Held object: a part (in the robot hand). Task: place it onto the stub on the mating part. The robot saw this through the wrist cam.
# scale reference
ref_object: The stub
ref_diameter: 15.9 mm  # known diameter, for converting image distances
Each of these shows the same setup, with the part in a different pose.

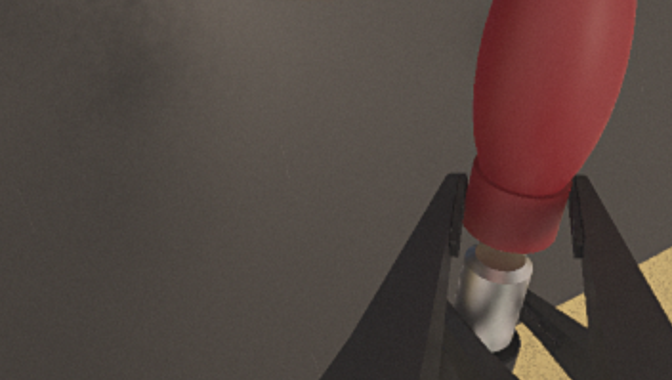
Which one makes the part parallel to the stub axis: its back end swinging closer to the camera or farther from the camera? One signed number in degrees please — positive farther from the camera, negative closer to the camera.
0.1

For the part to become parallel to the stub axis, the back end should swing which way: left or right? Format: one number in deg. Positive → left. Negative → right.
0.1

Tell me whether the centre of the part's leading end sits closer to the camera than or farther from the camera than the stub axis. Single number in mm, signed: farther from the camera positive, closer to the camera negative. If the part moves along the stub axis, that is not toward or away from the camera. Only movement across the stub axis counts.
-0.1
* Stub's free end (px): (500, 255)
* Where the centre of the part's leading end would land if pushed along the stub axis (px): (500, 255)
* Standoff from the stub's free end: 8.8 mm

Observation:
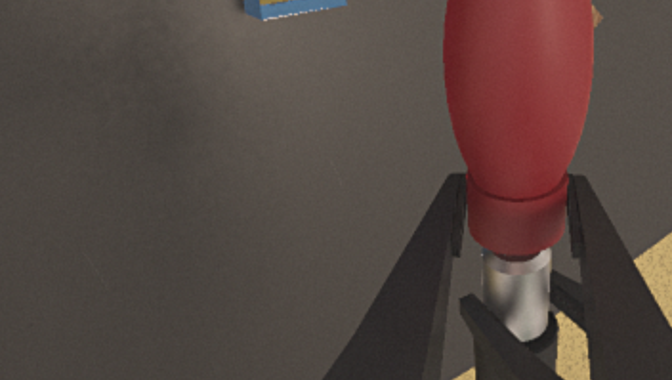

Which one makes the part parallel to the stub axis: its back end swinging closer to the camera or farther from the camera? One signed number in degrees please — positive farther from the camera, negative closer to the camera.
0.0

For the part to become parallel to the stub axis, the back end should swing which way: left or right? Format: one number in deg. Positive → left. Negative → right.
0.0

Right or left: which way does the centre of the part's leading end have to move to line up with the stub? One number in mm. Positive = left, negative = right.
0.0

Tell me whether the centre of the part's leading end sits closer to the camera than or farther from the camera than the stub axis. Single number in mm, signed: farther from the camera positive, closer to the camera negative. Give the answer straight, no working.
0.0
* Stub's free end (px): (516, 245)
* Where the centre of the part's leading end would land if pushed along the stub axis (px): (516, 245)
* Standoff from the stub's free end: 5.9 mm

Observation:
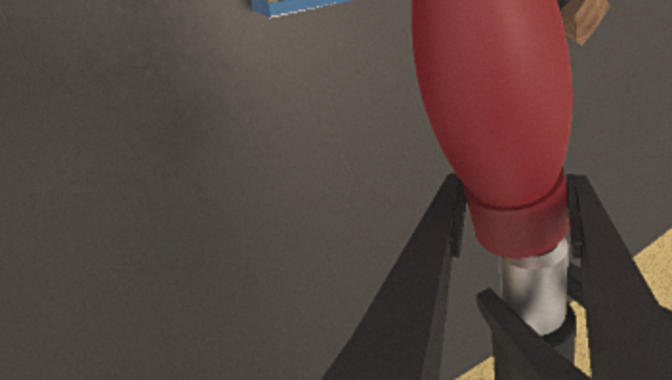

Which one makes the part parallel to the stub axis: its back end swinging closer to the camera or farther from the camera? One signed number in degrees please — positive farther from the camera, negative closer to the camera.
5.0

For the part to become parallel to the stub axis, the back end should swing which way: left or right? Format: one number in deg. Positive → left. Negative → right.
-7.0

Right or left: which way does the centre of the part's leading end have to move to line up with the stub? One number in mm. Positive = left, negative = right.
-2.4

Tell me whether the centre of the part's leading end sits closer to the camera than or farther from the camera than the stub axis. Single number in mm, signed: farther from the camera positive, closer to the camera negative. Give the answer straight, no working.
0.2
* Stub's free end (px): (533, 240)
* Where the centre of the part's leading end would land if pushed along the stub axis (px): (522, 239)
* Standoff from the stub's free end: 4.4 mm

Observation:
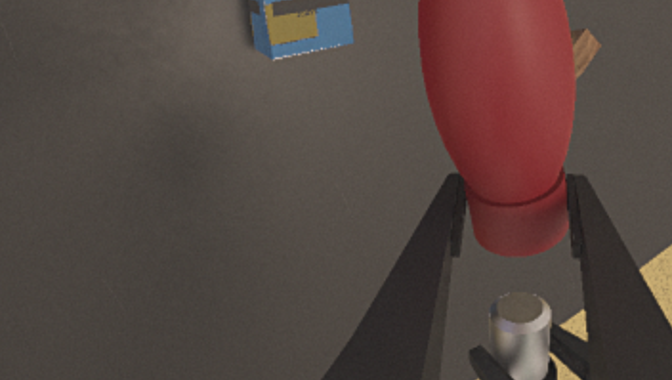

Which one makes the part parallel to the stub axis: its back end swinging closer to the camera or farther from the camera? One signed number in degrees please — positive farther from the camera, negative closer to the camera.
3.4

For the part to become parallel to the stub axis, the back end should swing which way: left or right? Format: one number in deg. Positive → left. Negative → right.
-6.9

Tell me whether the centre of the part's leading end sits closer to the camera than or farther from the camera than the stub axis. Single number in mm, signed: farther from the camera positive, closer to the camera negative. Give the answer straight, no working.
-4.8
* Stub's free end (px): (520, 307)
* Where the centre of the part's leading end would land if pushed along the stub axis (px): (520, 320)
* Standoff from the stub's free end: 31.0 mm

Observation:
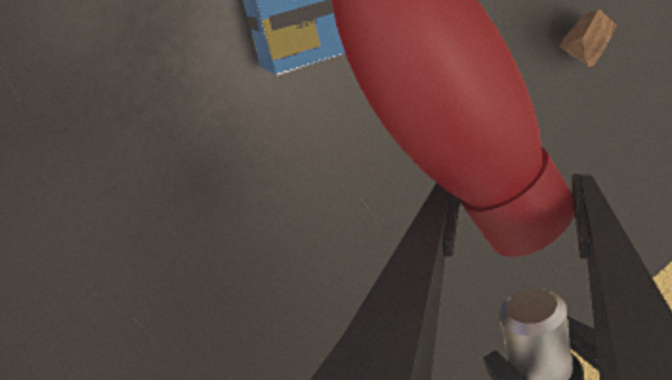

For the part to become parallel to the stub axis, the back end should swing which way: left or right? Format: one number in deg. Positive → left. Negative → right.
-21.2

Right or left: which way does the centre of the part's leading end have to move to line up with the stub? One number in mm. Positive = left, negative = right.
2.9

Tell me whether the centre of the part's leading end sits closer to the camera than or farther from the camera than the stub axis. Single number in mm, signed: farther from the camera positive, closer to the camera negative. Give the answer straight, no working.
5.3
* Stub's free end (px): (531, 305)
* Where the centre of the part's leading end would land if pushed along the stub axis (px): (541, 289)
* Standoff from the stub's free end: 20.9 mm

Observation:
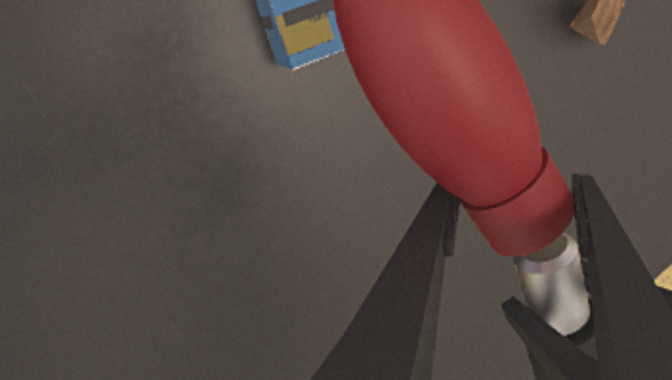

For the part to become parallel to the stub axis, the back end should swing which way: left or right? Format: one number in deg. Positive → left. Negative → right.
-16.4

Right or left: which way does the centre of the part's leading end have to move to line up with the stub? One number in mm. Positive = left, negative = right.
-1.1

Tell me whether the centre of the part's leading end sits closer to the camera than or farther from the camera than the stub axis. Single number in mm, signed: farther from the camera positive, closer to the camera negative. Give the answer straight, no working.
-5.8
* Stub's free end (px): (543, 245)
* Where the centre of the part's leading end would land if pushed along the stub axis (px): (542, 262)
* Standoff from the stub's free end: 12.1 mm

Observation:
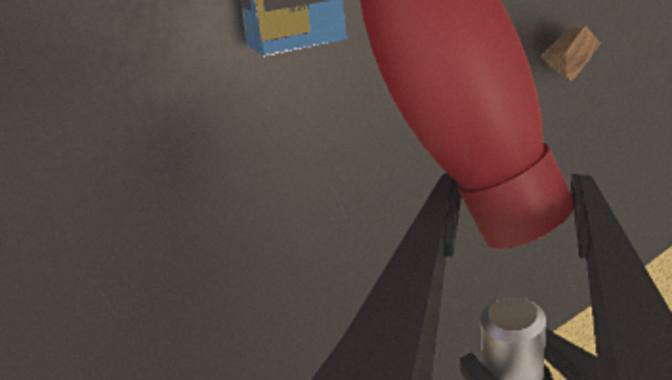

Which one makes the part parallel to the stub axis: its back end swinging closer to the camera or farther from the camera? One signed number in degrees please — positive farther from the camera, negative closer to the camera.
-13.6

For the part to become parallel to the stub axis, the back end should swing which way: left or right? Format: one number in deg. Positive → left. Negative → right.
-25.2

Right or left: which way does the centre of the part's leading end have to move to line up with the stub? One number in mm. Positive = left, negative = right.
3.6

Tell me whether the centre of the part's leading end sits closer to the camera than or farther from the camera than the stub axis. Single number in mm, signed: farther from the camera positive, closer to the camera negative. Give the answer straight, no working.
0.7
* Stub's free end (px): (513, 313)
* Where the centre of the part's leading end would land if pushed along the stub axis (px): (528, 311)
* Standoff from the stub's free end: 28.0 mm

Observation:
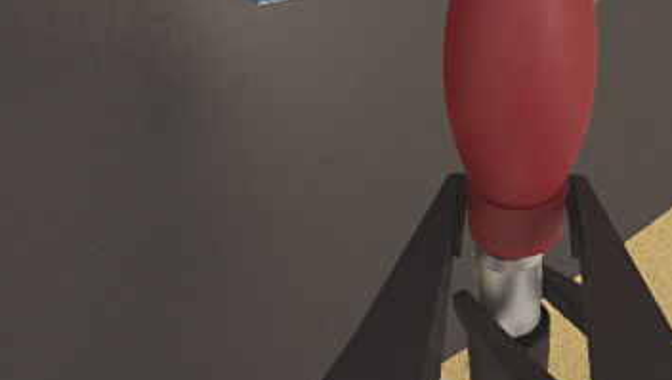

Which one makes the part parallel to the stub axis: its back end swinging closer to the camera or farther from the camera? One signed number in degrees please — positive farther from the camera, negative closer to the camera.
3.5

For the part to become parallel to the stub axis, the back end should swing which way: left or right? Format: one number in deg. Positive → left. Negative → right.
0.5

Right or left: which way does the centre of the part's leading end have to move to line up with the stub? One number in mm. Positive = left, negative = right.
1.8

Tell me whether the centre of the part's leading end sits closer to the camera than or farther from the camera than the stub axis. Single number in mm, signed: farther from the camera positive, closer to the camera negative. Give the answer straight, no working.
0.0
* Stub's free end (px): (508, 243)
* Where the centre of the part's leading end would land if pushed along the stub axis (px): (516, 243)
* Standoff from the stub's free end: 5.6 mm
